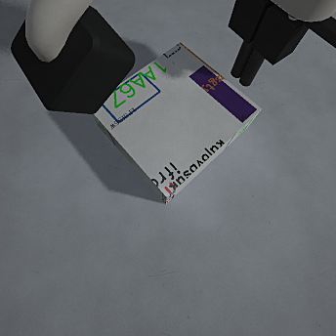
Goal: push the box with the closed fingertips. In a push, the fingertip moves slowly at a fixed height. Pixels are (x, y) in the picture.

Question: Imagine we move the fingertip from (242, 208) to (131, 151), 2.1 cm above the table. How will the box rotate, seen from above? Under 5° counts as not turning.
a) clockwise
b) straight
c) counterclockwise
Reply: a
